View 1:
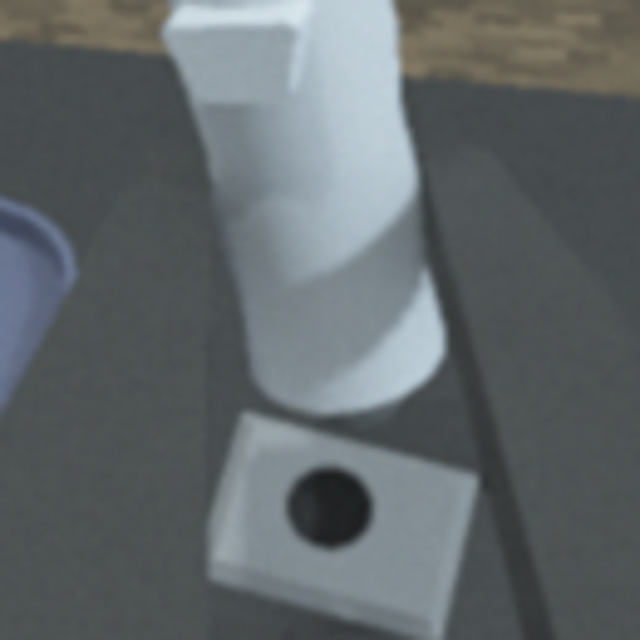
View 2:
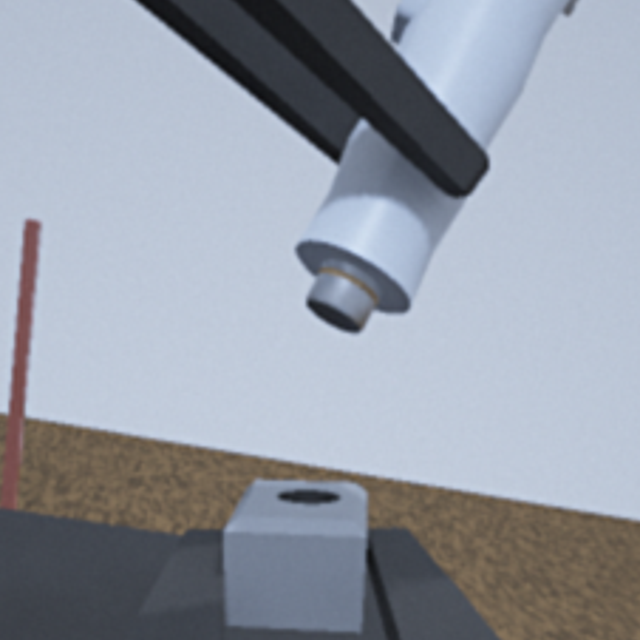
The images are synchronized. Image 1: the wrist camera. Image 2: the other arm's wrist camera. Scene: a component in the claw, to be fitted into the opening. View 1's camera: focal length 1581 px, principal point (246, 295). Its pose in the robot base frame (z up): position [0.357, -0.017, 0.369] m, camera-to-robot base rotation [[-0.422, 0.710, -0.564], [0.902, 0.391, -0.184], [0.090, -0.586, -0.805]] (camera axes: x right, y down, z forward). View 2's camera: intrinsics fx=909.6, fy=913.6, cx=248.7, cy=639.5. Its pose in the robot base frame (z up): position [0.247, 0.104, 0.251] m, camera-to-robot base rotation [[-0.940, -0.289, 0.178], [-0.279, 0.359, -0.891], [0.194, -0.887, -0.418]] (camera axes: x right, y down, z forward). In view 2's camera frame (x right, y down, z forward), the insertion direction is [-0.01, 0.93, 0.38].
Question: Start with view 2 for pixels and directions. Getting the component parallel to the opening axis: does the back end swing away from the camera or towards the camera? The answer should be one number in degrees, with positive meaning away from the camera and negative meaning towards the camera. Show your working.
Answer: If it were straight, the component would be seen about 87° from end-on
It's seen about 106° from end-on
Its back end leans 106 - 87 = 19° away from the camera, so its leading end points towards the camera
Final answer: -19
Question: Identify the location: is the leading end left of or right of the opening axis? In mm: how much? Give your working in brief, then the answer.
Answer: Leading end at (333, 317), opening at (308, 496)
Gap along the axis ≈ 26.2 mm
Pushed straight in, it lands at (325, 498)
Its miss has a component of 17.0 px right
Scale that way ≈ 6.49 px/mm
Offset = 17.0 / 6.49 = 2.6 mm
Final answer: right, 2.6 mm
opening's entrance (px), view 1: (329, 507)
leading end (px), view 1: (356, 399)
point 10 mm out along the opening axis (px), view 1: (334, 477)
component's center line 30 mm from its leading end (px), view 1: (304, 133)
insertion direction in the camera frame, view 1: [-0.01, 0.44, 0.90]
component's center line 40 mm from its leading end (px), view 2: (465, 57)
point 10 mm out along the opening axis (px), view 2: (311, 431)
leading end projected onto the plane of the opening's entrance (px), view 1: (340, 487)
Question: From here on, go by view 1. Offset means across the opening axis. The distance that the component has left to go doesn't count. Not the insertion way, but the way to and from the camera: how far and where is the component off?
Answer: 2.6 mm too far from the camera
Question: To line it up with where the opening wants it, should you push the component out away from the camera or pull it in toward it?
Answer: Pull in
